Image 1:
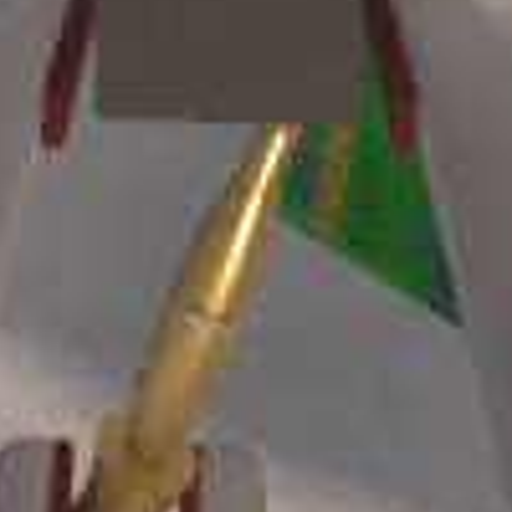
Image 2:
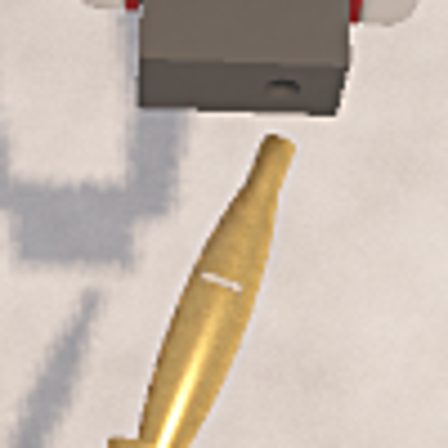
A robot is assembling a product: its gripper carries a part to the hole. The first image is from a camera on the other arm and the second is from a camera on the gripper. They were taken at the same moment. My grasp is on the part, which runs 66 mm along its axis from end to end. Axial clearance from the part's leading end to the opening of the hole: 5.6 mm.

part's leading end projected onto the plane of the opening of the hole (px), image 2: (279,102)
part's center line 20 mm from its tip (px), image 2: (220,293)
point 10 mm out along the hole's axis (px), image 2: (283,164)
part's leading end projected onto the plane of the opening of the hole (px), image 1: (282,67)
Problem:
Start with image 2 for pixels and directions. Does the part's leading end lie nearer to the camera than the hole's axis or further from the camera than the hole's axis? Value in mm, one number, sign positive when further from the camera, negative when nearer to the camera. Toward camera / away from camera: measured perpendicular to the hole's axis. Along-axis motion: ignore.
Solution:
3.5
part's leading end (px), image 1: (282,120)
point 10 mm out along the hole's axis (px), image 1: (282,183)
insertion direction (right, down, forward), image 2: [0.03, -0.85, 0.53]
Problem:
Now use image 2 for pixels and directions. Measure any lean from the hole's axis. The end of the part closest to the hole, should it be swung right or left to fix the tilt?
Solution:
It should be swung left.
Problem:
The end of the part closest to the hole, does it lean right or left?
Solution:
It leans right.
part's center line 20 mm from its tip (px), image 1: (213,288)
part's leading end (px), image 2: (279,143)
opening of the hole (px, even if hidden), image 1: (283,88)
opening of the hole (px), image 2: (282,88)
